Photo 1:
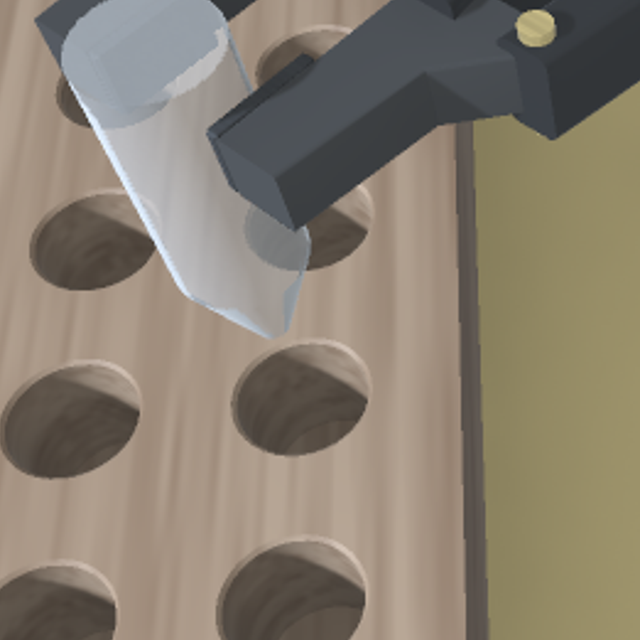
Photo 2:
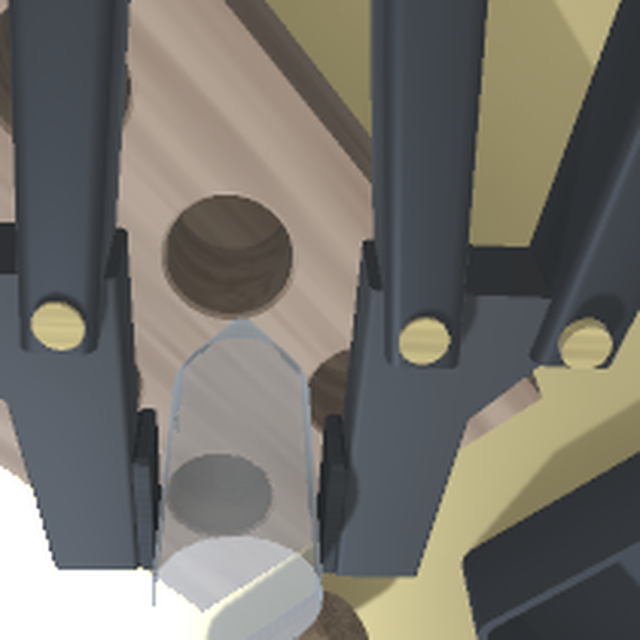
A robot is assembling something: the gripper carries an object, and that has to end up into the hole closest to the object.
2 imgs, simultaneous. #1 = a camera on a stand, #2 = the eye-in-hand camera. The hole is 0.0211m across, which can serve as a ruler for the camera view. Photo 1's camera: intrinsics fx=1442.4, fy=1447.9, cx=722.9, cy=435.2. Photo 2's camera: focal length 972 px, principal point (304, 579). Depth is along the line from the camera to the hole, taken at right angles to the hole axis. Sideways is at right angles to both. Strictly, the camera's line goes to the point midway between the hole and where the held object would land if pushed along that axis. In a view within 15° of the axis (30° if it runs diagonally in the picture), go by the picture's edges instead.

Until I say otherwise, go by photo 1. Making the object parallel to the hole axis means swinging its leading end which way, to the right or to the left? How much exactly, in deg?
0°
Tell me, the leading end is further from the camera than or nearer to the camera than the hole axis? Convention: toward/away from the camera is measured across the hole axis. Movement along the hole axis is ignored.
Nearer
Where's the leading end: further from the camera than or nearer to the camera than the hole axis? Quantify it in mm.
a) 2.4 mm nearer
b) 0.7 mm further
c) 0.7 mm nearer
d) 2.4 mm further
a
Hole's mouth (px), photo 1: (301, 395)
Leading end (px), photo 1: (274, 325)
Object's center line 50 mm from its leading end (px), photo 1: (160, 77)
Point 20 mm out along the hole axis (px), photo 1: (267, 322)
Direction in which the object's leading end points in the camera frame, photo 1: [0.00, 0.51, 0.86]
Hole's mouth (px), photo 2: (229, 259)
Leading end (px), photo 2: (242, 332)
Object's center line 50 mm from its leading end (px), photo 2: (238, 566)
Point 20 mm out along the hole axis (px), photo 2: (226, 322)
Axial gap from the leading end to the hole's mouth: 21.9 mm
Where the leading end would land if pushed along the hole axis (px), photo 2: (244, 262)
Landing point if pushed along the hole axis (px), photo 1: (310, 405)
